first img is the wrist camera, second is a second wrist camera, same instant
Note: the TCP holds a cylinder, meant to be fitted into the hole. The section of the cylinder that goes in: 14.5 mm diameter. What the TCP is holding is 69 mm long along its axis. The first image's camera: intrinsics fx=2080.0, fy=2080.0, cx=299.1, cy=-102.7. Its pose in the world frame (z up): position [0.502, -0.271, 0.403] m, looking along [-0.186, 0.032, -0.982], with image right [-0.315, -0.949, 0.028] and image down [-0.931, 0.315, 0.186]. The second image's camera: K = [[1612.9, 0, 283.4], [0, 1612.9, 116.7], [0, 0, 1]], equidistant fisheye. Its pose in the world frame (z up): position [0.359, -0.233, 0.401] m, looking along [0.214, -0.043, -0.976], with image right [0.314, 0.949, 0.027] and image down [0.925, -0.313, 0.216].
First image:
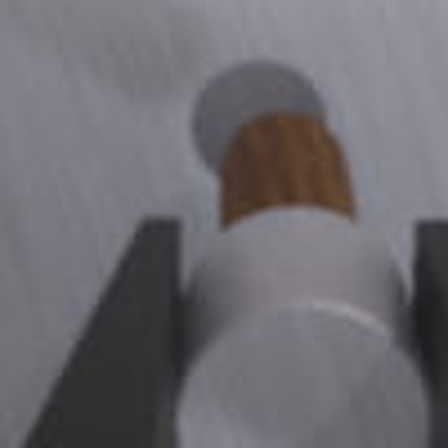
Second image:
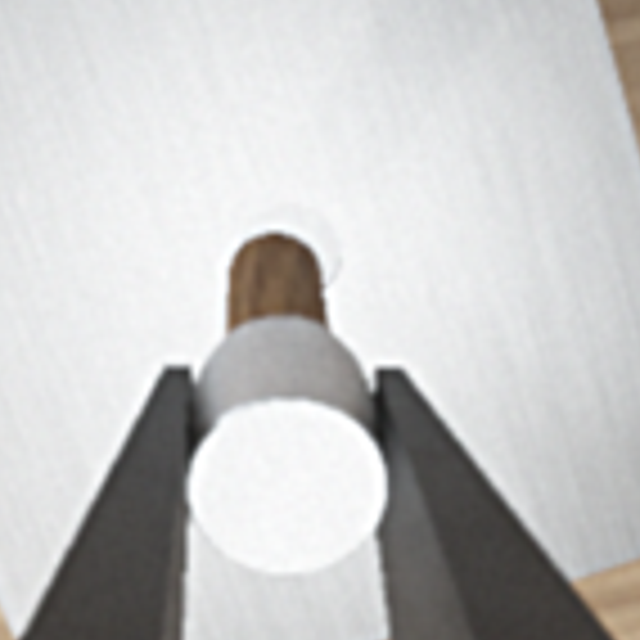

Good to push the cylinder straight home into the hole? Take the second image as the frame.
No. Move the cylinder 2.6 mm to the right and 1.2 mm further from the camera. Then push it straight in.
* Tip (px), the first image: (284, 172)
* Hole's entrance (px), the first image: (259, 126)
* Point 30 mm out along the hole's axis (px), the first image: (262, 209)
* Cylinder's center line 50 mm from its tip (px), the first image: (297, 339)
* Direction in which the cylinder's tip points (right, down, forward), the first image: [-0.03, -0.17, 0.99]
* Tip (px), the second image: (274, 277)
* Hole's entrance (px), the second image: (289, 253)
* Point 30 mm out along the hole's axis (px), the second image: (296, 319)
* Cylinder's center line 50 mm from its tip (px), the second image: (283, 417)
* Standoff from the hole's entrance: 14.7 mm
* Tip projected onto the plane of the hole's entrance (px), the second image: (272, 247)
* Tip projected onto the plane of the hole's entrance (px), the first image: (281, 134)
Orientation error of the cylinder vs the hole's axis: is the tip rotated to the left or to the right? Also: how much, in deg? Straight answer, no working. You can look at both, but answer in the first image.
0°
